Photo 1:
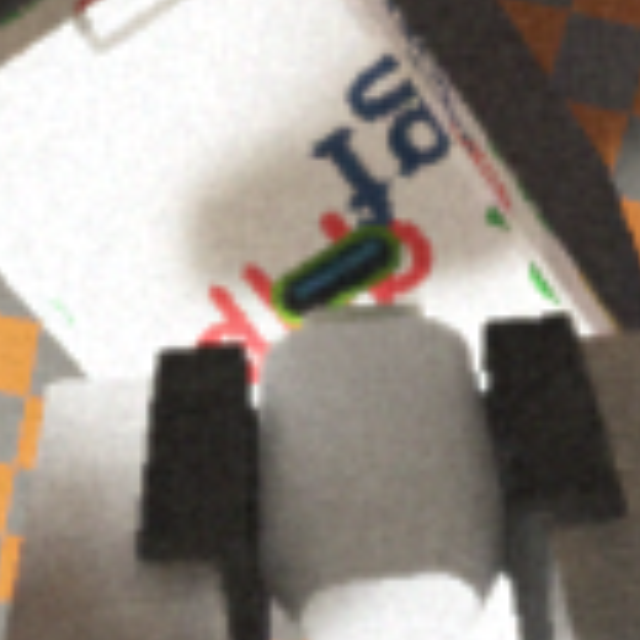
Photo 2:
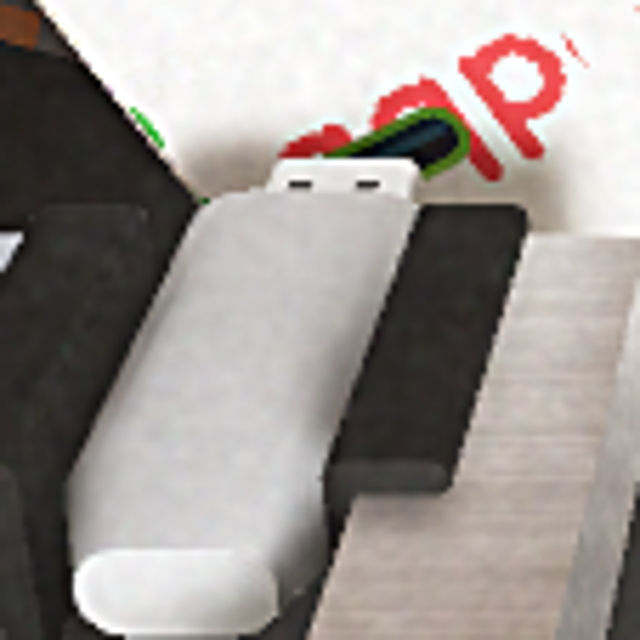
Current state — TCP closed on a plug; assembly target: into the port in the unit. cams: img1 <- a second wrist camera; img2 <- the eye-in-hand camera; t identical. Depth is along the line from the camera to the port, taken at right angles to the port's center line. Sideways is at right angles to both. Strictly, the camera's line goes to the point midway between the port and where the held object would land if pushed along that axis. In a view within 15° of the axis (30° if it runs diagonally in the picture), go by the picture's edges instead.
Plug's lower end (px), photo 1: (362, 319)
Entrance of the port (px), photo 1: (336, 275)
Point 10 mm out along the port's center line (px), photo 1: (341, 343)
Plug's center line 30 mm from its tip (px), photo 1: (385, 566)
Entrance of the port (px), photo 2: (391, 159)
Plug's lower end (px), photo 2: (348, 174)
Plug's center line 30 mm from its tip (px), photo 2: (206, 521)
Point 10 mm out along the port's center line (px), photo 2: (353, 258)
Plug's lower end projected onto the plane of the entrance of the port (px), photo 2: (363, 136)
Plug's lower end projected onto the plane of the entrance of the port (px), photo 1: (360, 294)
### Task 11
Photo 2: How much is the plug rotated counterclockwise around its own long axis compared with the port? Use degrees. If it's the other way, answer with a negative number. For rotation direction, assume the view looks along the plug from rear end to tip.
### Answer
-29
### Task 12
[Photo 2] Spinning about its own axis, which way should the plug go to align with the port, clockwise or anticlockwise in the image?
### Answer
It should go anticlockwise.
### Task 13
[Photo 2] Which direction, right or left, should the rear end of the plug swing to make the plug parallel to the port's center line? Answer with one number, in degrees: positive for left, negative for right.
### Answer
0
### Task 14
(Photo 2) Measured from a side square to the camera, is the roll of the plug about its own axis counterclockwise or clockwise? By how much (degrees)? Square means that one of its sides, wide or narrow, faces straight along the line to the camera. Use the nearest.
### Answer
Counterclockwise, 24 deg
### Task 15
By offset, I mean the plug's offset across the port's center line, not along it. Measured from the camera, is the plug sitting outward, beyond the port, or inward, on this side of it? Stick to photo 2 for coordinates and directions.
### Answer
Inward
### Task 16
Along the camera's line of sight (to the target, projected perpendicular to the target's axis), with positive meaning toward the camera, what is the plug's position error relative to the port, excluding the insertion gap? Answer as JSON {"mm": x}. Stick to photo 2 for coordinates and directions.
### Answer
{"mm": 0.8}
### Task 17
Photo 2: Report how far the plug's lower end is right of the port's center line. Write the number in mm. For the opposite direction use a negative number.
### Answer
-2.0
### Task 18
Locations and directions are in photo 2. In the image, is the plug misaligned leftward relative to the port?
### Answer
Yes
